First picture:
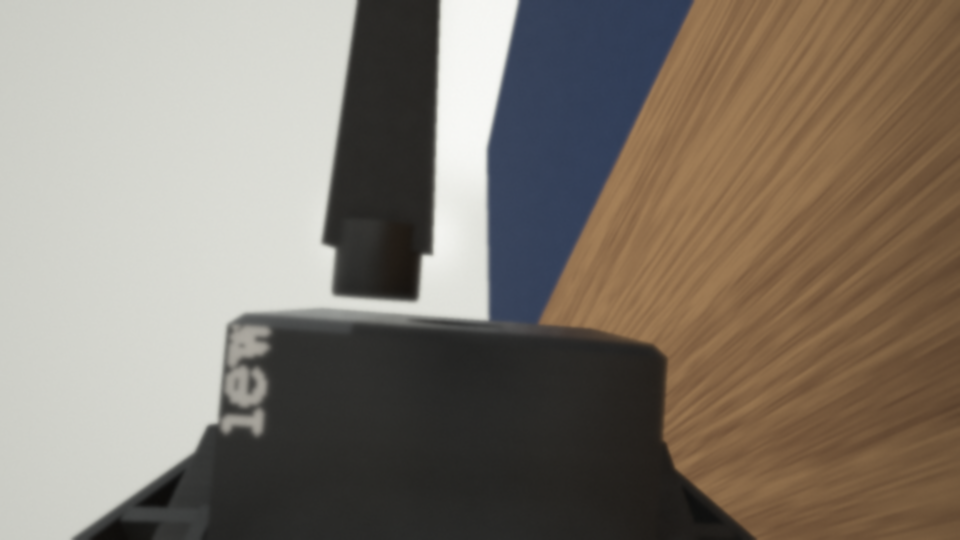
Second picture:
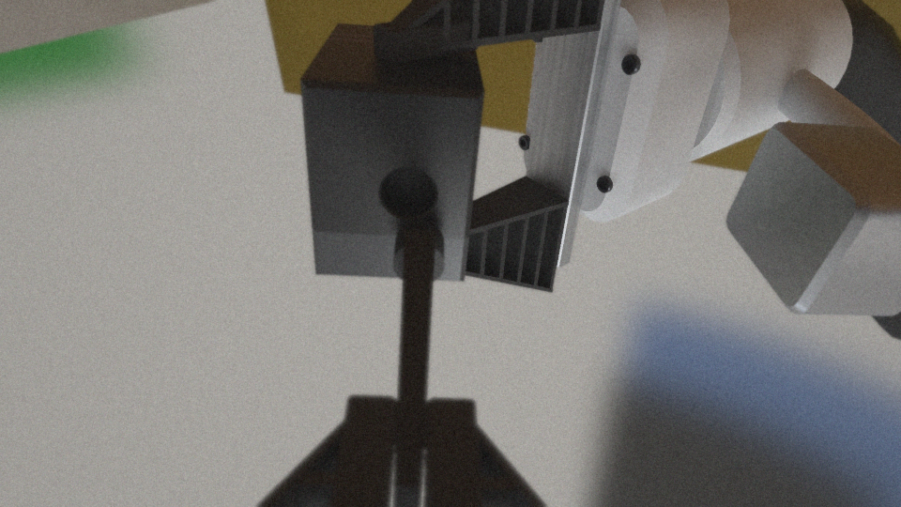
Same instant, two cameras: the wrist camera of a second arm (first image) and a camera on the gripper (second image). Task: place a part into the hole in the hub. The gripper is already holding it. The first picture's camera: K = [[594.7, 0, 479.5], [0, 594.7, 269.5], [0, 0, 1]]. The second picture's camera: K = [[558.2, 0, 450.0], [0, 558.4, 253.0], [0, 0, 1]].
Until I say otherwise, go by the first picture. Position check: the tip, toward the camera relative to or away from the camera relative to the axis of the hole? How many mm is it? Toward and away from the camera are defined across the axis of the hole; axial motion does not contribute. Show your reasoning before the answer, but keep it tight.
The first picture: tip at (375, 298), hole at (456, 323)
The second picture: tip at (419, 240), hole at (408, 194)
Let g be the gap along the axis, d the offset away from the first picture's camera, and s the offset to the right in the first picture
s ≈ -10.0 mm
In the first picture it looks 2.2 mm out along the axis: 1.0 g + 0.05 d = 2.2
In the second picture it looks 3.3 mm across the axis (right is positive): -0.99 d - 0.14 s = 3.3
Solving: g = 2.3 mm, d = -1.9 mm
Answer: toward, 1.9 mm
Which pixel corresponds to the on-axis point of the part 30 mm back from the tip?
(396, 53)
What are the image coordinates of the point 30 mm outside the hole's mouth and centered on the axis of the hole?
(474, 86)
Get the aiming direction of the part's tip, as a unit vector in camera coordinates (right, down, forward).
[-0.08, 1.00, -0.05]
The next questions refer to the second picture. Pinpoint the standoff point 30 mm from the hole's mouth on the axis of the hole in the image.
(400, 281)
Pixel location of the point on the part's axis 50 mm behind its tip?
(410, 435)
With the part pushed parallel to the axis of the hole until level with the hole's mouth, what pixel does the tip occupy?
(420, 234)
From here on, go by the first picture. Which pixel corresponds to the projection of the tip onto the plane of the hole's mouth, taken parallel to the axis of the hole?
(373, 318)
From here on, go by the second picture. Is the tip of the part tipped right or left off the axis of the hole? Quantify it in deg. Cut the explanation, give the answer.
0°
